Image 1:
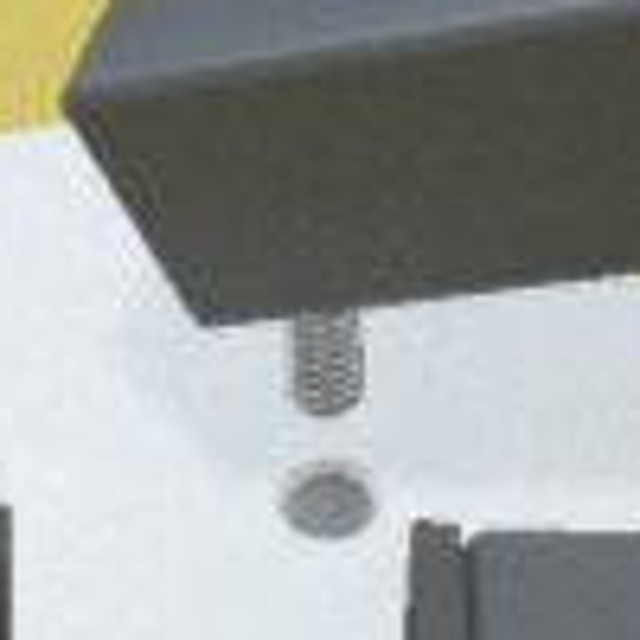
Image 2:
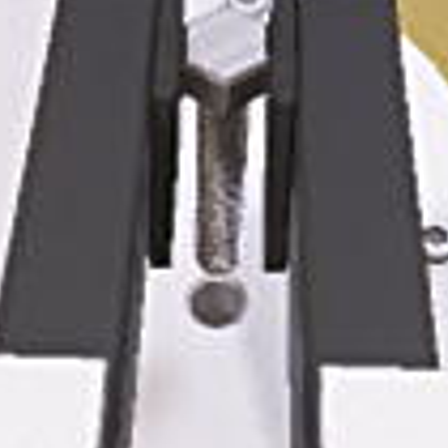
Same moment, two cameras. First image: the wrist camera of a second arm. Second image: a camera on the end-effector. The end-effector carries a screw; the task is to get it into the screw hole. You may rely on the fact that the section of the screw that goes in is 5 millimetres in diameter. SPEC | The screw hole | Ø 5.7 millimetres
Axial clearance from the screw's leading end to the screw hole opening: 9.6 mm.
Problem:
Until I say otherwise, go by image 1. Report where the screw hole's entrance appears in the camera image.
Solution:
[329, 500]
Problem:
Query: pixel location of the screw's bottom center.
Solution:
[325, 394]
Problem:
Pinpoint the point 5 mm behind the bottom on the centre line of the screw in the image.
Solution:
[322, 337]
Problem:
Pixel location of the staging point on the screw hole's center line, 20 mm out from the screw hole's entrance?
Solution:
[320, 273]
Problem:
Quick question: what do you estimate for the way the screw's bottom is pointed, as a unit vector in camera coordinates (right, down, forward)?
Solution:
[0.03, 0.65, 0.76]
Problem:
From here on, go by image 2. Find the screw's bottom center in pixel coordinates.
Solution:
[217, 256]
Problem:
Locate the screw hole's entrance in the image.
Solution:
[216, 301]
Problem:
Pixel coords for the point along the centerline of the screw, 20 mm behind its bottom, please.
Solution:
[221, 152]
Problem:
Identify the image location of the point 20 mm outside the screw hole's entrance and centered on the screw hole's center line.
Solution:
[219, 204]
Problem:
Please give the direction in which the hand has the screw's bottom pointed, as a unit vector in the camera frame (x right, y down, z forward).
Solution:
[-0.04, 0.59, 0.80]
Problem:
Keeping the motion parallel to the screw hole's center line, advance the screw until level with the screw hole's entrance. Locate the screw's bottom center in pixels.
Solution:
[216, 301]
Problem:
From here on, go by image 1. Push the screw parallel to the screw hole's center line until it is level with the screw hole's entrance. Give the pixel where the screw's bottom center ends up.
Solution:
[329, 500]
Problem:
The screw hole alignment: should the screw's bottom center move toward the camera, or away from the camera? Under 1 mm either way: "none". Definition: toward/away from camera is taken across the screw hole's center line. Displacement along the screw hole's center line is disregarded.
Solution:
none
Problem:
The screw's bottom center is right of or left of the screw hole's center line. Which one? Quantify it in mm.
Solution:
0.0 mm
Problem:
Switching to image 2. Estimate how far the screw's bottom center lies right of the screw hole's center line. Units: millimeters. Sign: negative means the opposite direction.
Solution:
0.0
